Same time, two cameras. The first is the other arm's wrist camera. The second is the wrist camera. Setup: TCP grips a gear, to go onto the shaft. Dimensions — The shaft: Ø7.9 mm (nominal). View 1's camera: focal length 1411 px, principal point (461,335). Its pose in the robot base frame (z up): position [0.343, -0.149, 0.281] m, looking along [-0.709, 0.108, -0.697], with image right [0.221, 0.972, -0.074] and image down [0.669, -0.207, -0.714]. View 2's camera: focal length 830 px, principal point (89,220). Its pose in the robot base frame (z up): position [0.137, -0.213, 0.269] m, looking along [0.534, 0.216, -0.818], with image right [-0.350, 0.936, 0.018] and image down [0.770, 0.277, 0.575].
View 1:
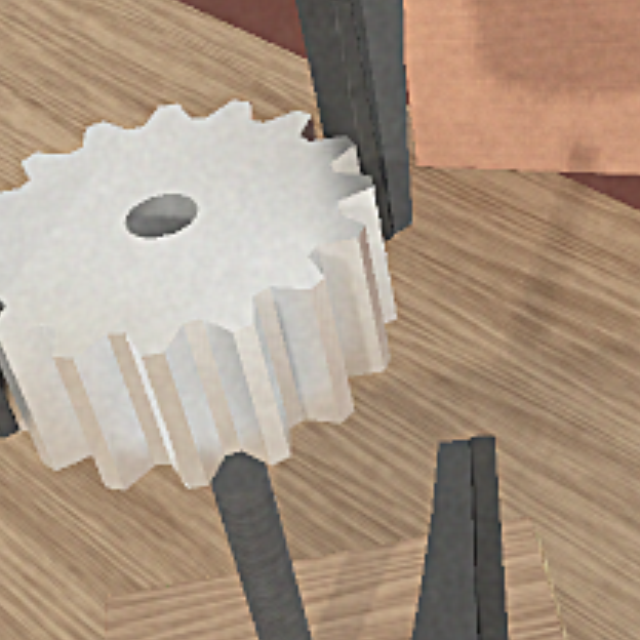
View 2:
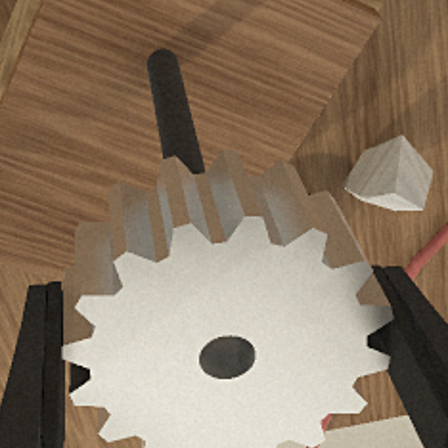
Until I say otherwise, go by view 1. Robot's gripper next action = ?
Tilt the gear's tail end 4 deg towards the camera, pivoting on its leading end. Then slide it straight on.
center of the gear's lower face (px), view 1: (201,344)
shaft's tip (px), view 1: (237,471)
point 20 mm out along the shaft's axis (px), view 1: (208,369)
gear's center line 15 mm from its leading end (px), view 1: (171,248)
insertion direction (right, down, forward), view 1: [0.07, 0.71, 0.70]
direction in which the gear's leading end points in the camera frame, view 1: [0.11, 0.75, 0.65]
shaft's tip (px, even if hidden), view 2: (191,199)
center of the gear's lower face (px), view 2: (208,279)
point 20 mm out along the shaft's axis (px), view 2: (205,263)
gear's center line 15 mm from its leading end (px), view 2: (222,337)
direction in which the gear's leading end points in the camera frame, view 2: [-0.02, -0.52, 0.85]
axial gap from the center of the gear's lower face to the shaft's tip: 24 mm
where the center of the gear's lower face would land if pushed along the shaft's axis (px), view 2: (191,199)
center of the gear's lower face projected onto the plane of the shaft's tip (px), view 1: (237,471)
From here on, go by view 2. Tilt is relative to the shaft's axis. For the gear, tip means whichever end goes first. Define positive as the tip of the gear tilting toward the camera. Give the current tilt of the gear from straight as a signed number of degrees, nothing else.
-4
